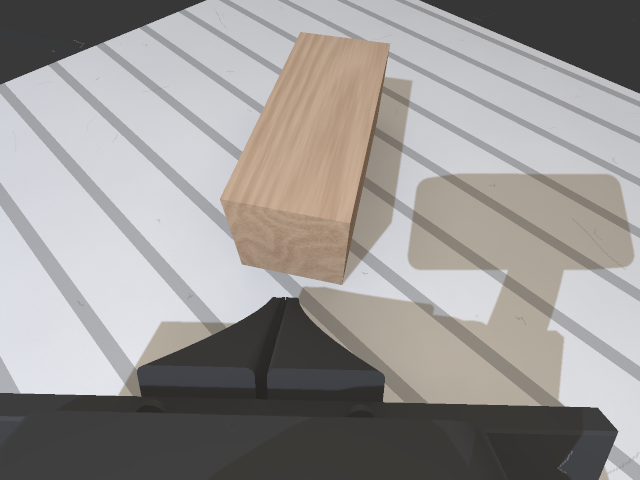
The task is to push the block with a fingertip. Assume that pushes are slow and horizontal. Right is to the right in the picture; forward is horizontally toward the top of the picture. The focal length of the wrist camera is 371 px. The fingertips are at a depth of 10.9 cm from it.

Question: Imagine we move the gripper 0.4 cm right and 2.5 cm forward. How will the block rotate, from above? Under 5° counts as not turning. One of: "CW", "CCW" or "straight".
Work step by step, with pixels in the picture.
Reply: The push goes from [285, 318] to [301, 245].
In the picture, it goes mostly up.
The center of mass is at [319, 148]. Projected to the push's height, it's at [319, 164].
The push's line passes through the center of mass.
Pushing up, through the center of mass, slides it with almost no turn.
Answer: straight

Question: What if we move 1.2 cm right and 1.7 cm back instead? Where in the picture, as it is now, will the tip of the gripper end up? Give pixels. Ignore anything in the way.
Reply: [326, 377]

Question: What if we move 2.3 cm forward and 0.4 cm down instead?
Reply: [290, 257]
